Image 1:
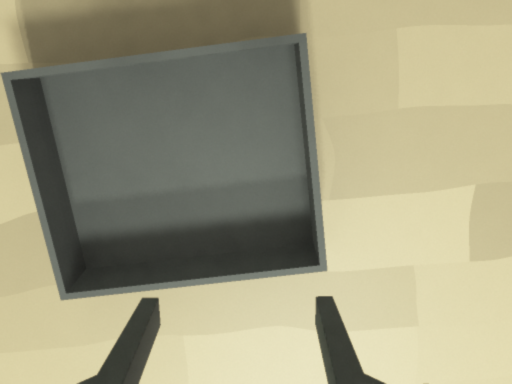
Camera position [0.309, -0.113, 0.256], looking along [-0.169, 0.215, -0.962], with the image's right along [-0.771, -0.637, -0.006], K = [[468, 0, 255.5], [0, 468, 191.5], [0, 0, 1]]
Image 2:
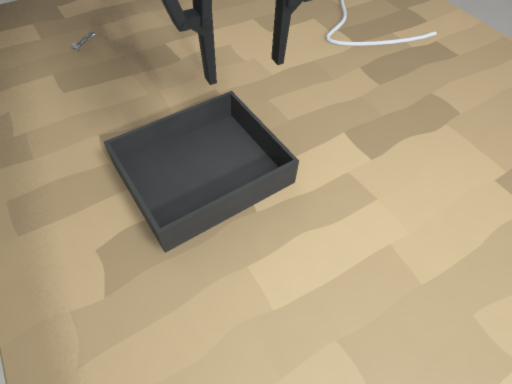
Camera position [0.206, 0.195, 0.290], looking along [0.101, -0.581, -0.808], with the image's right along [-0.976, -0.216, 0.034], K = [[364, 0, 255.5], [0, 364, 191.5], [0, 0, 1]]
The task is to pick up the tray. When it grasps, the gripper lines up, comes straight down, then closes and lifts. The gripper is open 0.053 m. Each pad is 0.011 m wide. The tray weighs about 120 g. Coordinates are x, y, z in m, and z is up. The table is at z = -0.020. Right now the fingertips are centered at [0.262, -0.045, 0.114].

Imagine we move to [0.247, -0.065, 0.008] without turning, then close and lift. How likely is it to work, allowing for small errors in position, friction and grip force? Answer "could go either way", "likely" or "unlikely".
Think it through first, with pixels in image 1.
Open fingertips: [242, 204] and [338, 203]
Their height above the table: 0.028 m
Way in: clear.
The fingers overlap it by 0.008 m from their tips.
Width at the pads: 0.004 m
Once gripped, the pads press on it head-on.
Weight: about 120 g
Center of mass: [180, 167], 0.079 m horizontally from the middle of where it's gripped
The pads can hold that.
Answer: likely

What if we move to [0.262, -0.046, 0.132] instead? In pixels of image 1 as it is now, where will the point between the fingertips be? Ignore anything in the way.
[237, 338]

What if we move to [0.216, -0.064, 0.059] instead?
[346, 278]

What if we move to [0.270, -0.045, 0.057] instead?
[229, 235]

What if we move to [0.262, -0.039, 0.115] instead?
[226, 323]

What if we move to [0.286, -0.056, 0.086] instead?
[211, 217]
